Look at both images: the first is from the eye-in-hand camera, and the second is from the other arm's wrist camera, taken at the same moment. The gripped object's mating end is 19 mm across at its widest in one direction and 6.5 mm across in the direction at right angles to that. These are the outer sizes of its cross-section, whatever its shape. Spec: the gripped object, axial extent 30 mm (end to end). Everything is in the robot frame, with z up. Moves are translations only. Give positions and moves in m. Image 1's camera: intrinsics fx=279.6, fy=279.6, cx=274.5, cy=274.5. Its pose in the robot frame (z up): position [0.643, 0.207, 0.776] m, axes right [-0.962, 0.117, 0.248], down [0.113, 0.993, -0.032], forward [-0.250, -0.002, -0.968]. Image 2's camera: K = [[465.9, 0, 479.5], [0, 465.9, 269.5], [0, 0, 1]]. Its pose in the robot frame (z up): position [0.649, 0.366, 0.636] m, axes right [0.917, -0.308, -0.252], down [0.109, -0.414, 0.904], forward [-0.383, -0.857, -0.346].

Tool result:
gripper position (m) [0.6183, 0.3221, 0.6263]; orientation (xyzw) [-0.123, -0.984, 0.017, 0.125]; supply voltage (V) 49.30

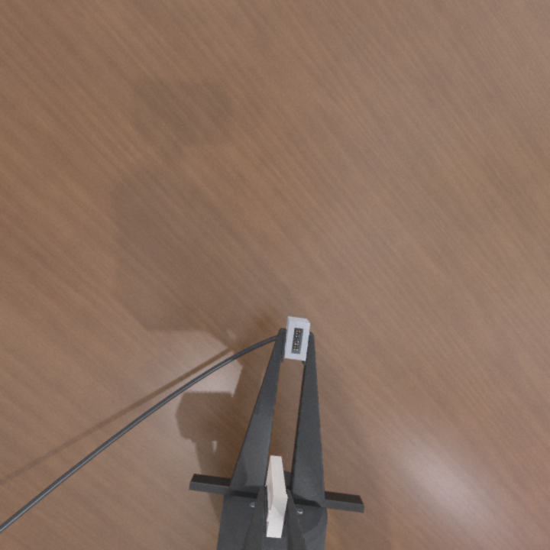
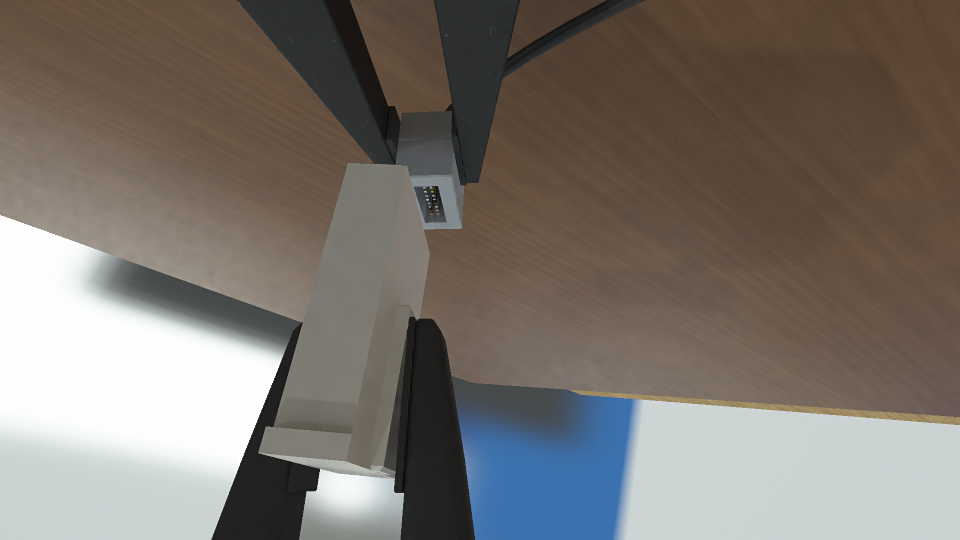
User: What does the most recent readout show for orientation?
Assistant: [-0.123, -0.984, 0.017, 0.125]

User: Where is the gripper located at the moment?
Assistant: [0.6183, 0.3221, 0.6263]

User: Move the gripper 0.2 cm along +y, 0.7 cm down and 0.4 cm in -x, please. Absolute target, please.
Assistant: [0.6143, 0.3241, 0.6193]
